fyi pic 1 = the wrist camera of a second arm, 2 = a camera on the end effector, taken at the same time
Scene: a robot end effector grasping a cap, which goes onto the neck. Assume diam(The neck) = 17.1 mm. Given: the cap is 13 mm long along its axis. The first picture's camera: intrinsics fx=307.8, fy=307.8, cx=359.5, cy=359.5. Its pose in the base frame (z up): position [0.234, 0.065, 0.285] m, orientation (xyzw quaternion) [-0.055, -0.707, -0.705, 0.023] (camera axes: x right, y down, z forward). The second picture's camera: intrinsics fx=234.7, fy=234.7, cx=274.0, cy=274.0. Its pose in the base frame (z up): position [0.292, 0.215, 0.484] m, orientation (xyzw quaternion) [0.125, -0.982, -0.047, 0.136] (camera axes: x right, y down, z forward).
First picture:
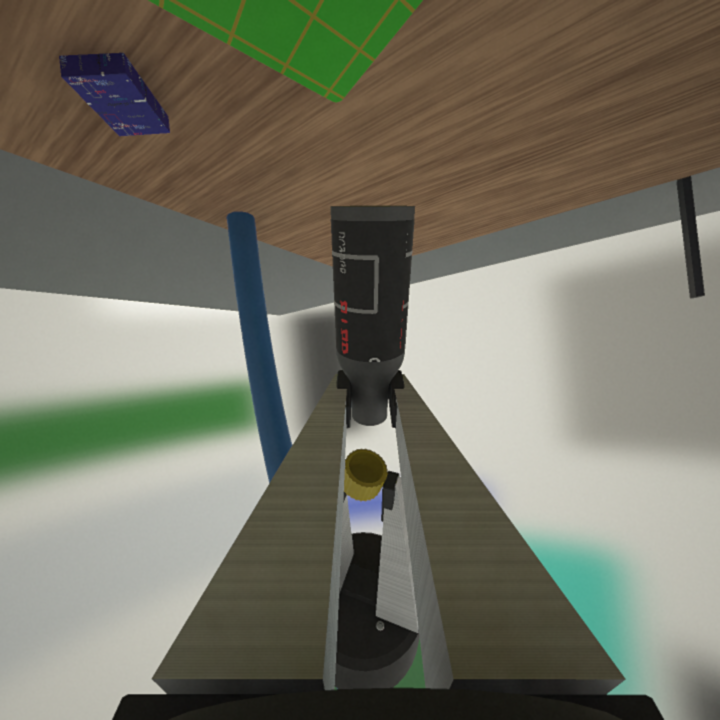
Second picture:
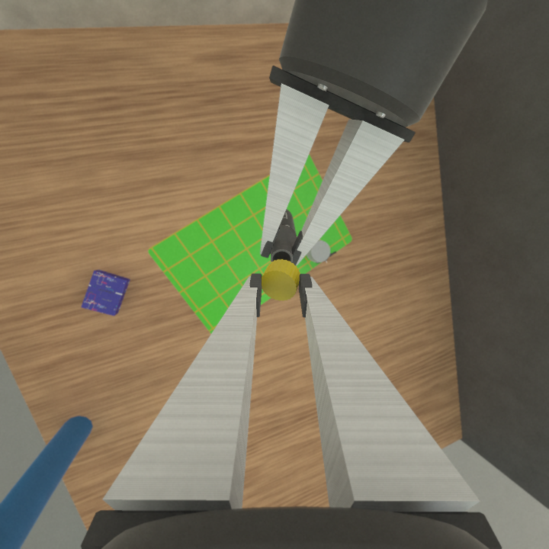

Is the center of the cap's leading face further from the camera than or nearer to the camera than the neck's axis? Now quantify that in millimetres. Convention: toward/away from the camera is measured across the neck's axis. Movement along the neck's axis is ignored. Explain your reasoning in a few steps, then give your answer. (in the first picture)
The first picture: leading end at (366, 466), neck at (369, 415)
The second picture: leading end at (283, 274), neck at (281, 259)
Let g be the gap along the axis, d the offset away from the first picture's camera, and s the offset to the right in the first picture
s ≈ -1.3 mm
In the first picture it looks 26.2 mm out along the axis: 0.79 g - 0.61 d = 26.2
In the second picture it looks 9.7 mm out along the axis: 0.47 g + 0.82 d + 0.32 s = 9.7
Solving: g = 29.6 mm, d = -4.6 mm
Answer: 4.6 mm nearer
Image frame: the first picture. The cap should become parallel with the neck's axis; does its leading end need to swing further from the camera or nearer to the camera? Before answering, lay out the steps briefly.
Leading end at (366, 466)
10 mm back along its center line: (361, 478)
If it were straight, that would be at (366, 480)
The difference has a component of 2.1 px further from the camera
At about 1.52 px/mm, that's 2.1 / 1.52 = 1.4 mm
Its tail end leans asin(1.4 / 10) = 8° that way, so its leading end points nearer to the camera
Answer: Further
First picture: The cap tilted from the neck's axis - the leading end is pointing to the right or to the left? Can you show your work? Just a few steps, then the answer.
Leading end at (366, 466)
10 mm back along its center line: (361, 478)
If it were straight, that would be at (366, 480)
The difference has a component of 4.5 px to the left
At about 1.89 px/mm, that's 4.5 / 1.89 = 2.4 mm
Its tail end leans asin(2.4 / 10) = 14° that way, so its leading end points to the right
Answer: Right
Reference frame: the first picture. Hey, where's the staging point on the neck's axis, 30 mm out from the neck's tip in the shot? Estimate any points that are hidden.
(368, 460)
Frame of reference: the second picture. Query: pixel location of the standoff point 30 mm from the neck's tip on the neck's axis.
(282, 281)
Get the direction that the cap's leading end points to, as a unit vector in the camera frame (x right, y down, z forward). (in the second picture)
[0.27, -0.56, 0.79]
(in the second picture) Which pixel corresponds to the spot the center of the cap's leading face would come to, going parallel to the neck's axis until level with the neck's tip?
(282, 253)
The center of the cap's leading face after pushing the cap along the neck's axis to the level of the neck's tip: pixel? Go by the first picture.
(366, 421)
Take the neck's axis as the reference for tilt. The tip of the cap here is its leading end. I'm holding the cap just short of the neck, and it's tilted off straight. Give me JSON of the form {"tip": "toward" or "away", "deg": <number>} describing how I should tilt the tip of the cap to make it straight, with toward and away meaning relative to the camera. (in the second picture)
{"tip": "away", "deg": 2}
